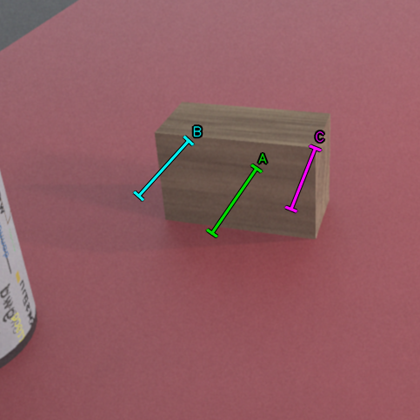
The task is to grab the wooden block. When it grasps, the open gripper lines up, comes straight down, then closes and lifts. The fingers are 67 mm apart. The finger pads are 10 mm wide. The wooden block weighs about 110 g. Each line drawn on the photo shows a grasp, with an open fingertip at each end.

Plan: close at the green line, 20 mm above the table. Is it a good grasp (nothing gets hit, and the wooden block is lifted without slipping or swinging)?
No
